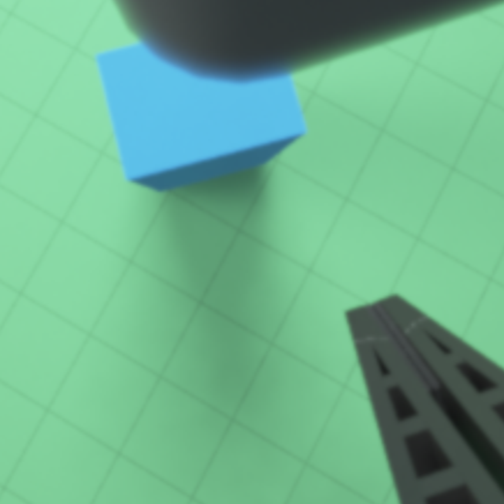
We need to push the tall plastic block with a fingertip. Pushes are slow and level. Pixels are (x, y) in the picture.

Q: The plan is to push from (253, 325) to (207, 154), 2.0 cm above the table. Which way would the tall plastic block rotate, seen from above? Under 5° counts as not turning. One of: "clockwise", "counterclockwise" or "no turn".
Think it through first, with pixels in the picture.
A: In the picture, it goes mostly up.
The center of mass is at (201, 122). Projected to the push's height, it's at (202, 133).
The push's line passes through the center of mass.
Pushing up, through the center of mass, slides it with almost no turn.
Answer: no turn
